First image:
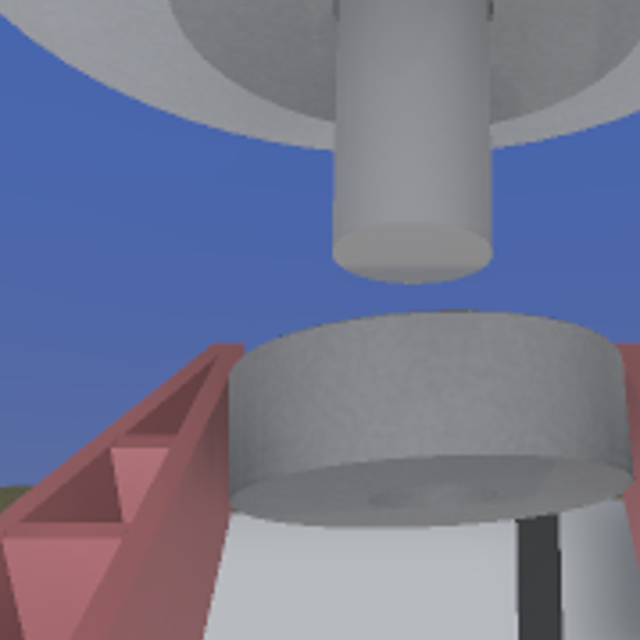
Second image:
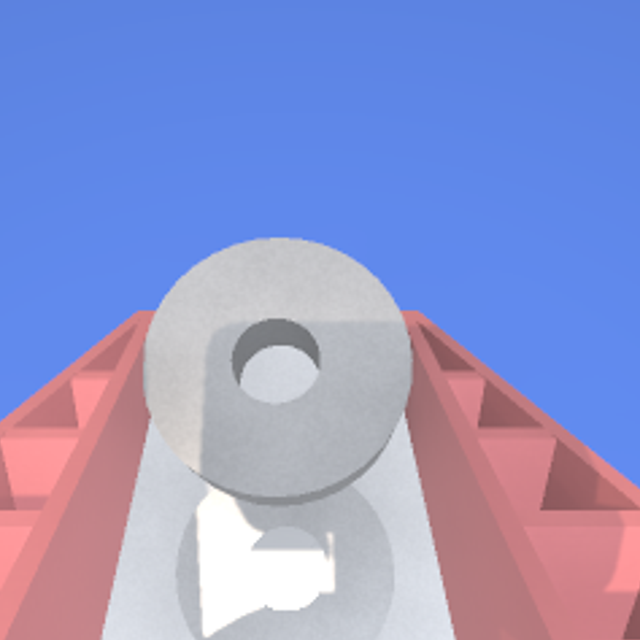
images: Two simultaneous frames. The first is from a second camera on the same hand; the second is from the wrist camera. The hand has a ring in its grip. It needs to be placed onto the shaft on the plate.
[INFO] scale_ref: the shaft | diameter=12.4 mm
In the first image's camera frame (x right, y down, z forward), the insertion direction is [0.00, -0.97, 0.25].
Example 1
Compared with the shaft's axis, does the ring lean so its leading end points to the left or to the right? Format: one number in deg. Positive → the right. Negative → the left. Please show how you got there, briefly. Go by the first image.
Leading end at x=425, y=374
10 mm back along its center line: x=430, y=470
If it were straight, that would be at x=425, y=470
The difference has a component of 5.2 px to the right
At about 9.97 px/mm, that's 5.2 / 9.97 = 0.5 mm
Its rear end leans asin(0.5 / 10) = 3° that way, so its leading end points to the left
=> -3
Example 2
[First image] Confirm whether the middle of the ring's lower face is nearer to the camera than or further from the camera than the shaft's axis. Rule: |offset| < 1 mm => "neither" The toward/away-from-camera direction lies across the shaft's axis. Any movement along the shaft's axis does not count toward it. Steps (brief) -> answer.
Leading end at x=425, y=374, shaft at x=412, y=254
Gap along the axis ≈ 1.2 mm
Pushed straight on, it lands at x=425, y=364
Its miss has a component of 107.0 px further from the camera
Scale that way ≈ 3.69 px/mm
Offset = 107.0 / 3.69 = 29.0 mm
=> further
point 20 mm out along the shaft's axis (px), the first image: x=411, y=509
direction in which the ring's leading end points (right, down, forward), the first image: [-0.05, -0.97, 0.25]
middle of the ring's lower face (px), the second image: x=280, y=383
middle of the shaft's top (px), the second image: x=286, y=567
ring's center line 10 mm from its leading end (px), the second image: x=276, y=365
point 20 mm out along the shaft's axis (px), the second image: x=288, y=564
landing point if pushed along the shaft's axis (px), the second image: x=280, y=385
